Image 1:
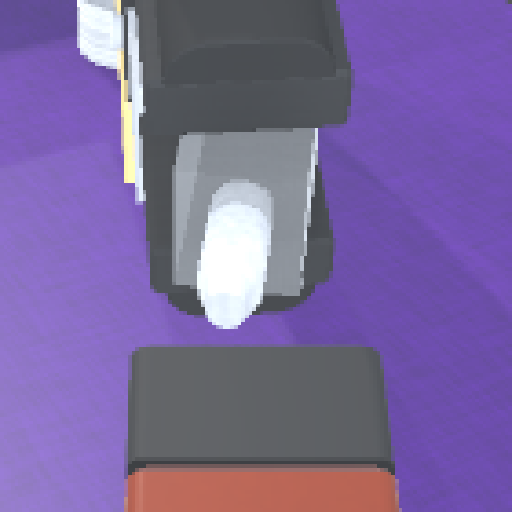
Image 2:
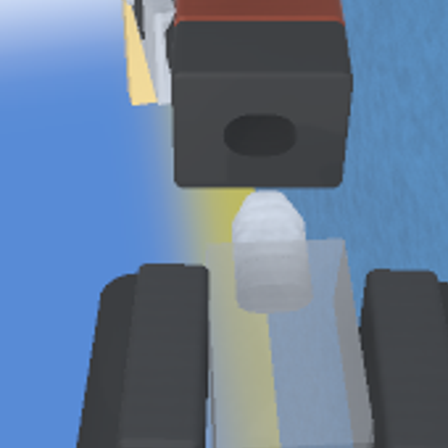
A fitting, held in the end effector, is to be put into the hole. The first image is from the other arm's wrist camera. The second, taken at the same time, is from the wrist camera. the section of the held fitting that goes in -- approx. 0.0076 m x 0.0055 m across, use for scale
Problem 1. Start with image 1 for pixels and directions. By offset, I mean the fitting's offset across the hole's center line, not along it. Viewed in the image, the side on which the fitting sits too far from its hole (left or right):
Left
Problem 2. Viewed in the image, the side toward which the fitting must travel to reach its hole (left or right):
Right
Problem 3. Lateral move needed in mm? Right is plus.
1.7 mm
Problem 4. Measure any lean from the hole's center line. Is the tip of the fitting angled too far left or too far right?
Too far left
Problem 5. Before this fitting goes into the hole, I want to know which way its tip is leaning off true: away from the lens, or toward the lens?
Toward the lens
